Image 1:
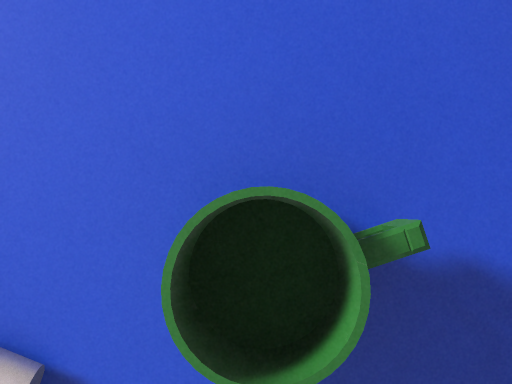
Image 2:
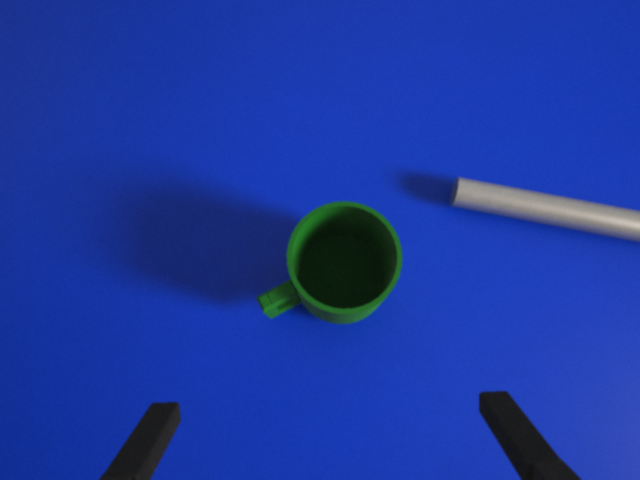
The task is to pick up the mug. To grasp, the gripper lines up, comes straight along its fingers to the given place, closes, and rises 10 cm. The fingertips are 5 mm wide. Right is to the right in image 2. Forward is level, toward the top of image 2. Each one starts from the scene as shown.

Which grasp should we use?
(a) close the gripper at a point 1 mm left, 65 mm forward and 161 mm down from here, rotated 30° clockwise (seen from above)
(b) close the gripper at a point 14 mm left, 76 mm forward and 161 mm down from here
(a)
